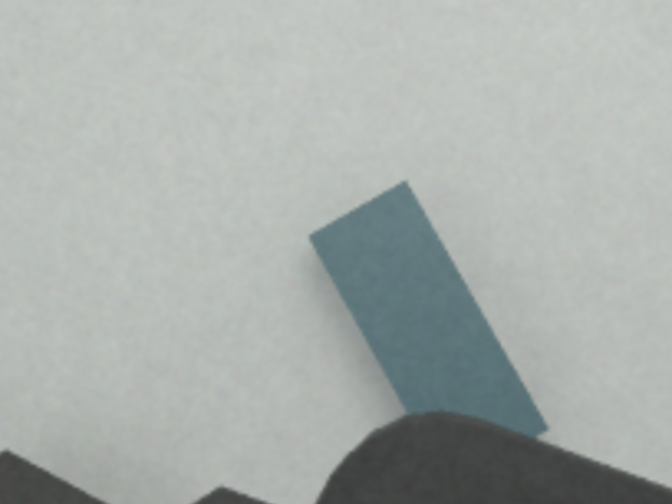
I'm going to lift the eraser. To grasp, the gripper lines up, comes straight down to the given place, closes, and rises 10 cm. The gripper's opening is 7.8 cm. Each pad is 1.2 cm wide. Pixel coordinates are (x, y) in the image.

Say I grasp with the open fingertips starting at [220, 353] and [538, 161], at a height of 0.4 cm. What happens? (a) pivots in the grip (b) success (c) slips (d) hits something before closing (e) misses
b
